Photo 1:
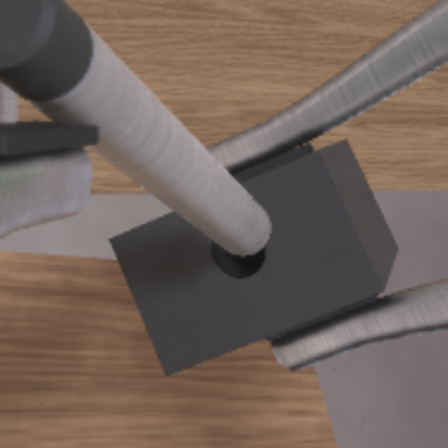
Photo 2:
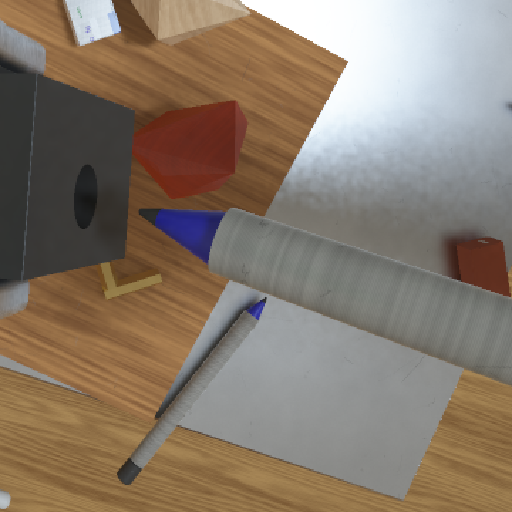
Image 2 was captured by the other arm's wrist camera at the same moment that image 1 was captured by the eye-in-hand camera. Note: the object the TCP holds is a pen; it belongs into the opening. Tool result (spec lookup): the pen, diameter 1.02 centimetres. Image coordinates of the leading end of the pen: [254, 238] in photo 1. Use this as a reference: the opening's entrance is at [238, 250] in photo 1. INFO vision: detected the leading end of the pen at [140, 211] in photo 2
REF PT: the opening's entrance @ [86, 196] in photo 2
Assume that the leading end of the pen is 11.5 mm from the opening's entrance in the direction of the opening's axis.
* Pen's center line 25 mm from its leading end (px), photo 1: [231, 217]
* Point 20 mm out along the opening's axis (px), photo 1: [221, 262]
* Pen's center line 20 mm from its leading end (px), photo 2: [265, 255]
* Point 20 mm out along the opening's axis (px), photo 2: [203, 206]
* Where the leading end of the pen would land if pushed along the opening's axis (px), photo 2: [71, 205]
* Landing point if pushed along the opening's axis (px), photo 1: [263, 232]
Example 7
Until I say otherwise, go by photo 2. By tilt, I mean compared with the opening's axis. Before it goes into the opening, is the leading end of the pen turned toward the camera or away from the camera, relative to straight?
away
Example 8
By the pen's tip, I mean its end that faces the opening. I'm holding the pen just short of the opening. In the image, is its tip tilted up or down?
Up
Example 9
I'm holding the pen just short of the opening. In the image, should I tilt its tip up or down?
Down
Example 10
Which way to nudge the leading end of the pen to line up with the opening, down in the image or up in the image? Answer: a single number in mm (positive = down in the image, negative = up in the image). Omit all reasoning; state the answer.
-2
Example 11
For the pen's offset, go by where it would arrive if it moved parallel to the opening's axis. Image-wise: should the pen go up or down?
Up
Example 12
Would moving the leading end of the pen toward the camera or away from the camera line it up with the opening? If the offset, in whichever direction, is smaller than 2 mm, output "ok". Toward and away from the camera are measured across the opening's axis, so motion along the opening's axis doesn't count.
Away
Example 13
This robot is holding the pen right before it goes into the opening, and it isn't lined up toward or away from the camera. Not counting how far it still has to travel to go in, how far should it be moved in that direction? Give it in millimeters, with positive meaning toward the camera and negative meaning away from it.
-6 mm
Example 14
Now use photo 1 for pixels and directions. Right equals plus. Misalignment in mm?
5 mm
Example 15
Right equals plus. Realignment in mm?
-5 mm
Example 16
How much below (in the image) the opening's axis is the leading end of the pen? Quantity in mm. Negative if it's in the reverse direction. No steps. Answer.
-4
